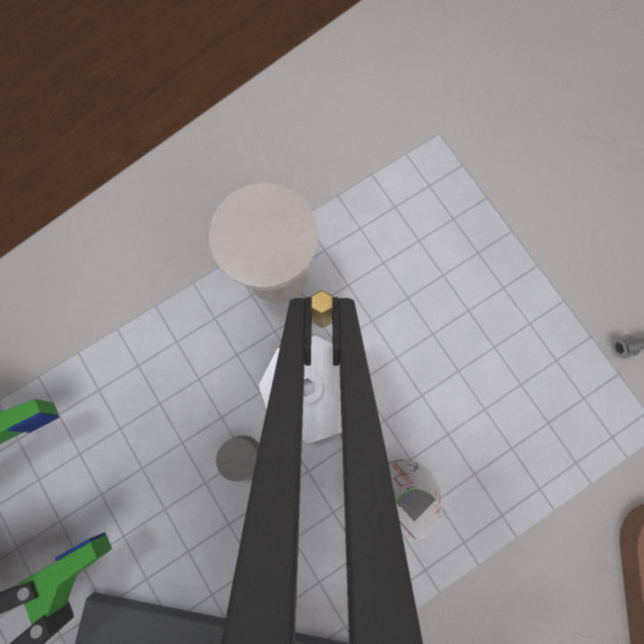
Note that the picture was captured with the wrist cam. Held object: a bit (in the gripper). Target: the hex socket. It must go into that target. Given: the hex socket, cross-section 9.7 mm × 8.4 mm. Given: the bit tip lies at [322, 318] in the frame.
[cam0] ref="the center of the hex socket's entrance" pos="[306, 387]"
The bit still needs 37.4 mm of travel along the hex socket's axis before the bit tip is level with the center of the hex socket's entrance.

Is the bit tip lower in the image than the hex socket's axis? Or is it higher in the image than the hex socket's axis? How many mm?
higher, 29.4 mm

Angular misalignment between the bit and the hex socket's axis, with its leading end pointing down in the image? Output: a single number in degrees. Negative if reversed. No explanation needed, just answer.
-1

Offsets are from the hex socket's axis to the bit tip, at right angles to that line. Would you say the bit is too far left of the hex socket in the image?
No

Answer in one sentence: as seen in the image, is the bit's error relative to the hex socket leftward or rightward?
Its error is rightward.

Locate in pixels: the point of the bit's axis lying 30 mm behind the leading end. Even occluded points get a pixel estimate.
[321, 306]

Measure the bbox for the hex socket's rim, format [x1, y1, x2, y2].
[298, 378, 315, 396]

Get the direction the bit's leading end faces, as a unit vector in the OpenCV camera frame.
[0.01, 0.15, 0.99]

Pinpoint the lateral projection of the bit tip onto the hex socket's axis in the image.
[303, 386]

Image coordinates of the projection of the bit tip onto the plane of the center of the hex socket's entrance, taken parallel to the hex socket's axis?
[322, 330]

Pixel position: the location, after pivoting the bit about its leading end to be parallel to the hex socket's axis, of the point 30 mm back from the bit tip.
[322, 305]
